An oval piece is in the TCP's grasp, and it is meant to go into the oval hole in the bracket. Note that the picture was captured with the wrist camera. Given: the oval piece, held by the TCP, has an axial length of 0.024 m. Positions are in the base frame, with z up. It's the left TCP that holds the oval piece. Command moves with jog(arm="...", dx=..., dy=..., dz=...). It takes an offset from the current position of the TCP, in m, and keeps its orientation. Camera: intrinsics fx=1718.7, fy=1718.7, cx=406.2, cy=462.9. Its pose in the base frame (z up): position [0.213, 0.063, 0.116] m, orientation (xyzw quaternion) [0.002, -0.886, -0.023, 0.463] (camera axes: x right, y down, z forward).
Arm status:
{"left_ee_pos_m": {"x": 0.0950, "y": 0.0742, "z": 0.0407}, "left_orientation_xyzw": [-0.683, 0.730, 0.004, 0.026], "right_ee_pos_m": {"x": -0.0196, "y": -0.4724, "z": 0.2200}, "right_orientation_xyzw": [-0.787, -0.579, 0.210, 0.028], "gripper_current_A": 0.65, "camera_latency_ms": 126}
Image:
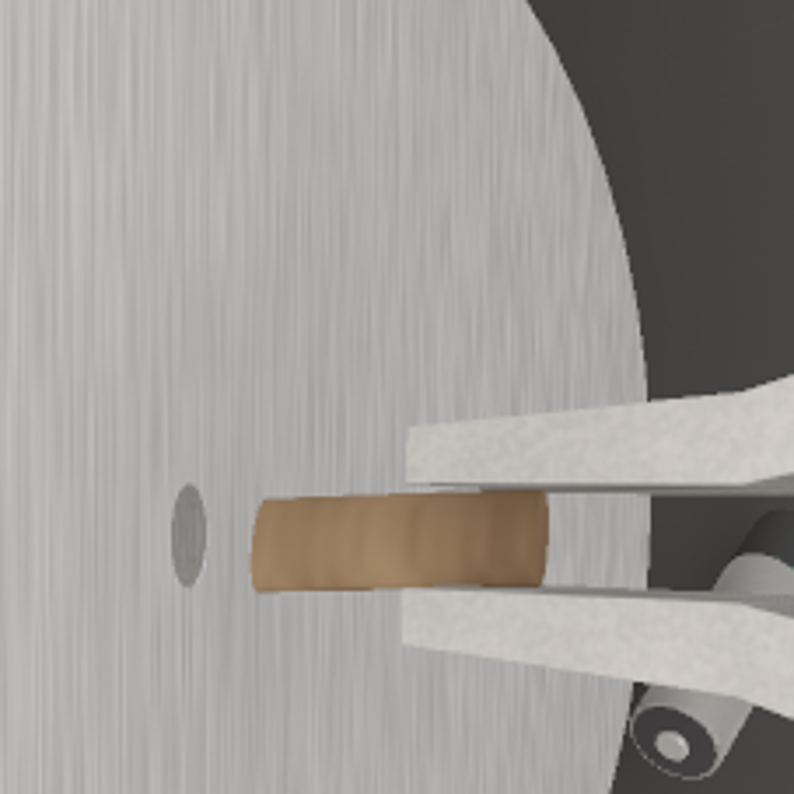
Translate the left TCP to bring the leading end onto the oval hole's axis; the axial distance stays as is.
jog(arm="left", dx=0.0022, dy=-0.0005, dz=0.0000)
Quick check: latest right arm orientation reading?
[-0.787, -0.579, 0.210, 0.028]
